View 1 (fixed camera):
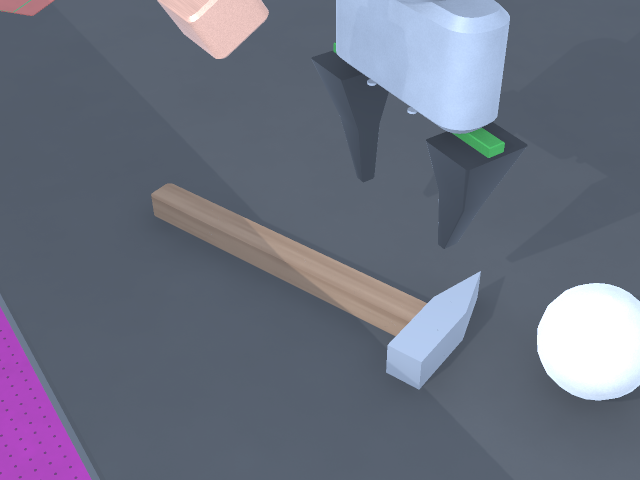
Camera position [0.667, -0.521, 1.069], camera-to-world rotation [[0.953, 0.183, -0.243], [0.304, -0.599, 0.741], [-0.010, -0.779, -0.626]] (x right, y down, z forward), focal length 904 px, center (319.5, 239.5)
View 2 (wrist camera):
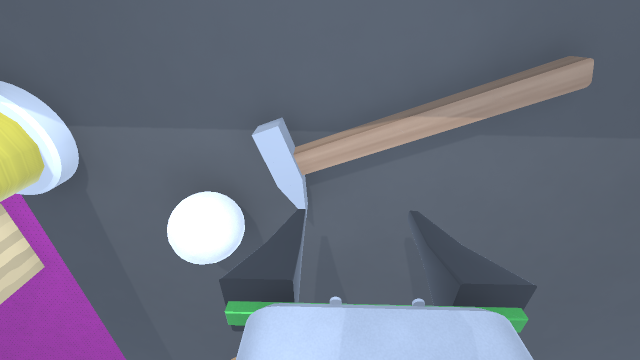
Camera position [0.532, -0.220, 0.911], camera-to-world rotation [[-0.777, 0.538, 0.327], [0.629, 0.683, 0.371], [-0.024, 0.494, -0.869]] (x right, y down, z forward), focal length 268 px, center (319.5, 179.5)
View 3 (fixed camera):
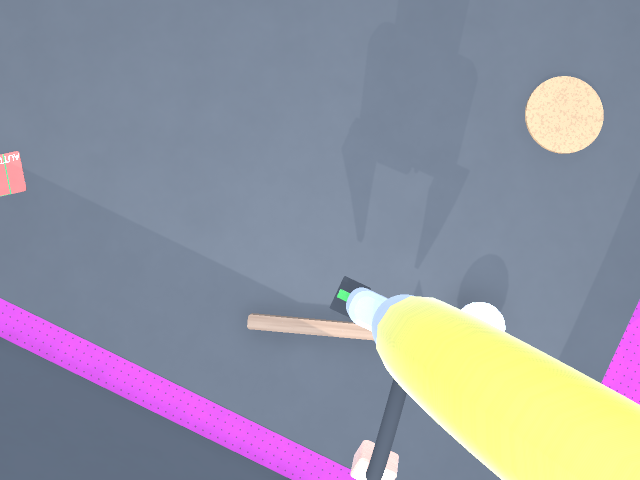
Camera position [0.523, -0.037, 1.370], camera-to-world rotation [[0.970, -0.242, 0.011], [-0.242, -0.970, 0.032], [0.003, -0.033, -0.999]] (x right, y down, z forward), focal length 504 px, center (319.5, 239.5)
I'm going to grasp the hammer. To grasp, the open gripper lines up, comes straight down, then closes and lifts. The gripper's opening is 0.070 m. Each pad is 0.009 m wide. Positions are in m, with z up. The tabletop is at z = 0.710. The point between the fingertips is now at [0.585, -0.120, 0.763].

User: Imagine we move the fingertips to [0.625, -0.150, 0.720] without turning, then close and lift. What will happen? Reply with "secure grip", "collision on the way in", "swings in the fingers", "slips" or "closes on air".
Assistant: secure grip
